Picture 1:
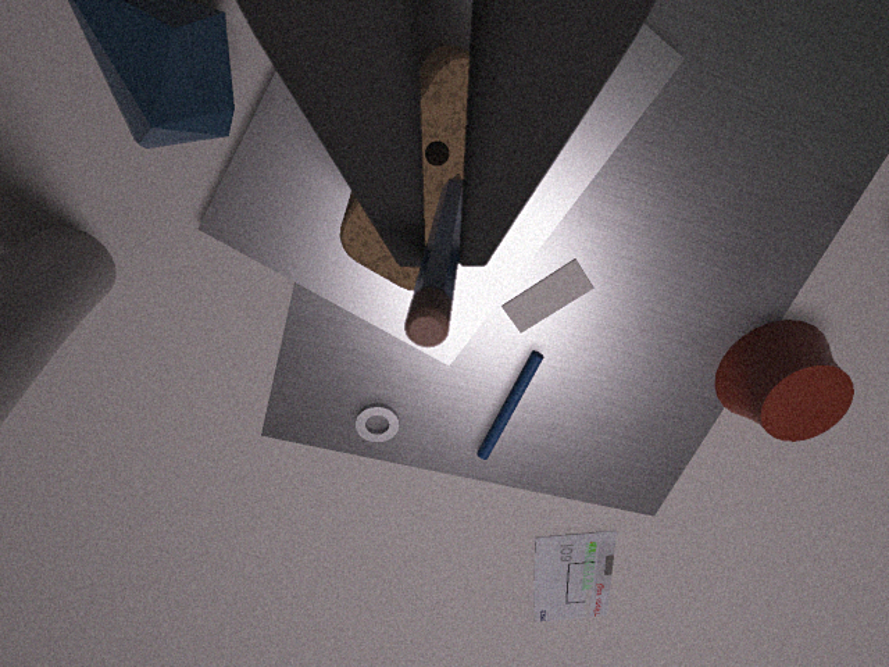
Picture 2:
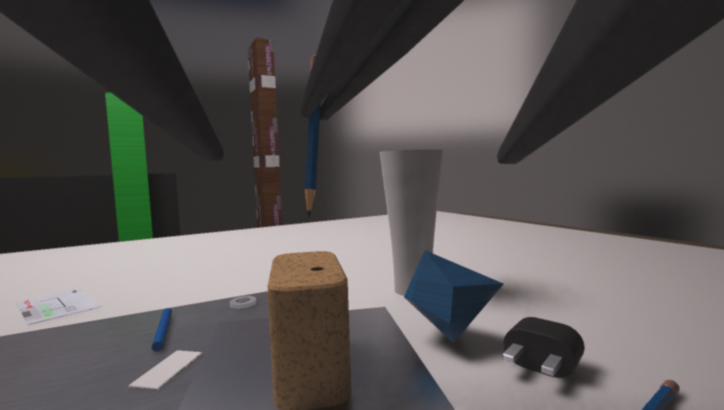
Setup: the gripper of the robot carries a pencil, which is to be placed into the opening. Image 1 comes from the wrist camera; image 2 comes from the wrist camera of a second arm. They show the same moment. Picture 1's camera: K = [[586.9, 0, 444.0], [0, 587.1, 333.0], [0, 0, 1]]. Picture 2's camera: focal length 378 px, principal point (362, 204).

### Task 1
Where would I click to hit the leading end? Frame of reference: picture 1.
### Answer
(458, 174)

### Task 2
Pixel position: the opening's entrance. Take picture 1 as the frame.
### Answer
(437, 153)

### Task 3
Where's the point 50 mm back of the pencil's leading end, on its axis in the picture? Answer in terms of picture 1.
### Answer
(445, 235)

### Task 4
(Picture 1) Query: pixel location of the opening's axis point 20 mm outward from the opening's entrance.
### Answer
(440, 167)

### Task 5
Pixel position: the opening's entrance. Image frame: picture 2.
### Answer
(317, 268)

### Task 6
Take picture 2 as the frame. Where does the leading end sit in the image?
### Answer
(308, 217)

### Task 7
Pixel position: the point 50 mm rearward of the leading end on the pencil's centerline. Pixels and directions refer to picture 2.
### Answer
(313, 129)

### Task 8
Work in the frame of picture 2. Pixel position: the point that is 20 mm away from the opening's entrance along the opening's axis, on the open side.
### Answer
(315, 235)

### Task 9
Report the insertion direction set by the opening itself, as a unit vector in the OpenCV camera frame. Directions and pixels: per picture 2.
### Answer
[0.03, 0.99, 0.10]

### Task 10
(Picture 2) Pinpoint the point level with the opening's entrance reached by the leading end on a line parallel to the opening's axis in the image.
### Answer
(311, 270)

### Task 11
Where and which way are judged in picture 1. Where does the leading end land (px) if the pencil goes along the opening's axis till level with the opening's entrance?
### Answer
(450, 153)

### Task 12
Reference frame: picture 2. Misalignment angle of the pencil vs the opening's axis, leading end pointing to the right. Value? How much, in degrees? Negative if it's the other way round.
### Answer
-5

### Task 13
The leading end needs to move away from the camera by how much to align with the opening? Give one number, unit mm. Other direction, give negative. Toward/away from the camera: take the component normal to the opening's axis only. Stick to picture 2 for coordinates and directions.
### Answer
+2.8

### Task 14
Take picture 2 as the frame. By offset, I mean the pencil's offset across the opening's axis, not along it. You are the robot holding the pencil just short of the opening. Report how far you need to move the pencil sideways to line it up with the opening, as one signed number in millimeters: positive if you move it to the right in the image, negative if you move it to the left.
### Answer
+3.6 mm

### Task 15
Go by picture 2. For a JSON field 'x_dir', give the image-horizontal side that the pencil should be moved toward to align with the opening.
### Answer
right

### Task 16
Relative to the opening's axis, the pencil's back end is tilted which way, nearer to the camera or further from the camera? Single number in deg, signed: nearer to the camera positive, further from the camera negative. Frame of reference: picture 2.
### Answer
-6

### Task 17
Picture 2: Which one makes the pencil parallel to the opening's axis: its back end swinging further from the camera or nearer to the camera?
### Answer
nearer
